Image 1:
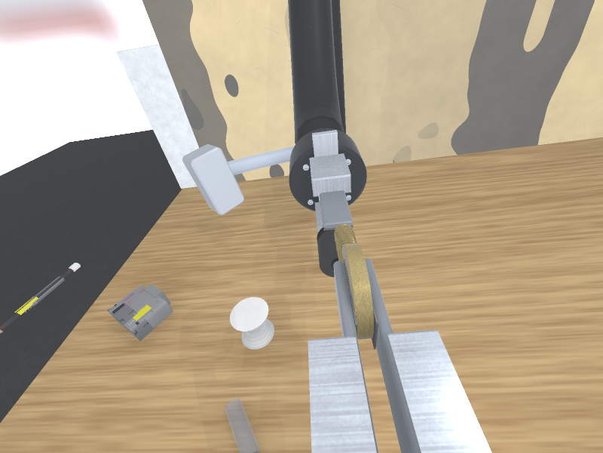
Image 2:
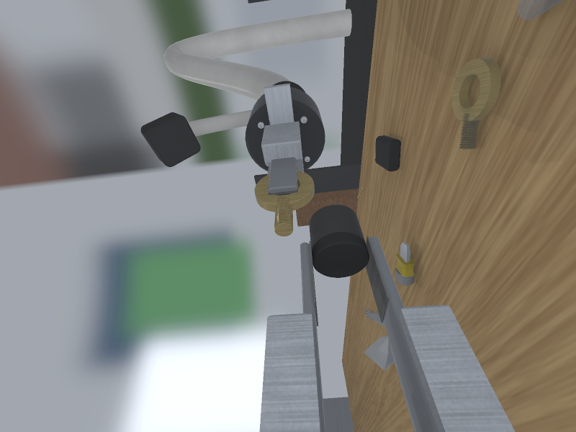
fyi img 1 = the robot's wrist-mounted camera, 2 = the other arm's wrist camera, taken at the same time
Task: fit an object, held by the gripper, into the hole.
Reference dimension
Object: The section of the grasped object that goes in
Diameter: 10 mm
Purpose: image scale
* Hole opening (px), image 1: x=340, y=264
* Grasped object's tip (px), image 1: x=343, y=231
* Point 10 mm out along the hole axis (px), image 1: x=342, y=277
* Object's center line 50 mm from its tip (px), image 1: x=362, y=319
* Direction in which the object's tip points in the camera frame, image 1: [-0.01, -0.63, 0.78]
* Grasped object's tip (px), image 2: x=283, y=230
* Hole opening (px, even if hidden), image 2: x=333, y=223
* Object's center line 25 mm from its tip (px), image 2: x=284, y=200
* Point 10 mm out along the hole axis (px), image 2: x=330, y=210
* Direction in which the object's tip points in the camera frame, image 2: [0.00, 0.66, -0.75]
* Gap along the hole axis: 0.9 mm
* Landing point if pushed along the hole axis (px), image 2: x=283, y=231
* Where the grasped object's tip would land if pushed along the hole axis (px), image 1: x=343, y=230
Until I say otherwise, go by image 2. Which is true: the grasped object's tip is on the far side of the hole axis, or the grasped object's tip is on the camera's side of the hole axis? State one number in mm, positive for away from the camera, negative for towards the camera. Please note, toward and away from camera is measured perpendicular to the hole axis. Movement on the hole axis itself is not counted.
2.8
